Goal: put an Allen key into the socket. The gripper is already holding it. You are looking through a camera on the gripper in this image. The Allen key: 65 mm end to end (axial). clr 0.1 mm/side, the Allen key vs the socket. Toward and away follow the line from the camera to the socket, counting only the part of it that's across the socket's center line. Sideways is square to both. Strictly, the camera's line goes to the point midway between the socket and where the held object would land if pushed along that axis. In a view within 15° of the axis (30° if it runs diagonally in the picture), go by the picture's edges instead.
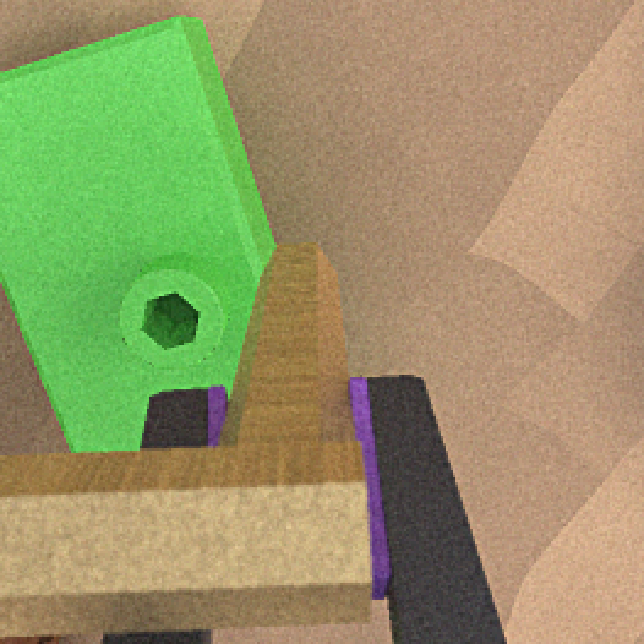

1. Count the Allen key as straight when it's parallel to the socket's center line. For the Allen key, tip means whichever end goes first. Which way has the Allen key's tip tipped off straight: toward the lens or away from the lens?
Away from the lens, by 2°.

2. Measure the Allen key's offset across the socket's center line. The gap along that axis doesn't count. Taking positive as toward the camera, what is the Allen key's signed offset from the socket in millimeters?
+22.4 mm

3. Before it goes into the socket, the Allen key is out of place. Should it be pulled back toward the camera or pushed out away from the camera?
Pushed out

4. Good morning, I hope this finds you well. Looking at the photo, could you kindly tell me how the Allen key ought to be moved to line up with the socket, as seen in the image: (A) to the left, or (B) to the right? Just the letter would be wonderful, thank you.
A

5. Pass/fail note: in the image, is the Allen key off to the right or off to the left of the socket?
Off to the right

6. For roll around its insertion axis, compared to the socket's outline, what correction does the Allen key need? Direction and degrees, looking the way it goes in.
Counterclockwise 15°
